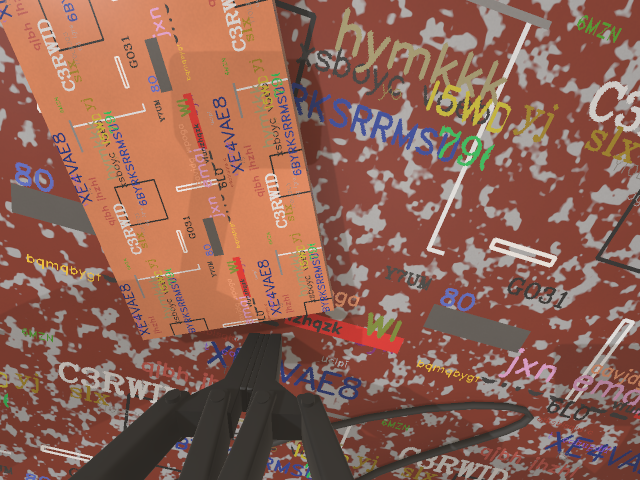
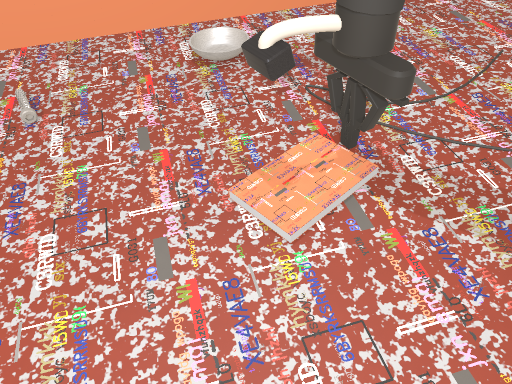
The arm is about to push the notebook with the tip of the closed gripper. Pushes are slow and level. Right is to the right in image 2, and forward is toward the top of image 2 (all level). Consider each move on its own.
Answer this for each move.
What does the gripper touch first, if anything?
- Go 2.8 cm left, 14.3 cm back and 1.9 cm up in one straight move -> The notebook
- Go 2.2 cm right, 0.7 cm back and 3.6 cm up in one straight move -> Nothing
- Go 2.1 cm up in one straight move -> Nothing
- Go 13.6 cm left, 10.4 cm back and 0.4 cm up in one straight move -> The notebook
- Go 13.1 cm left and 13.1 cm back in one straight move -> The notebook
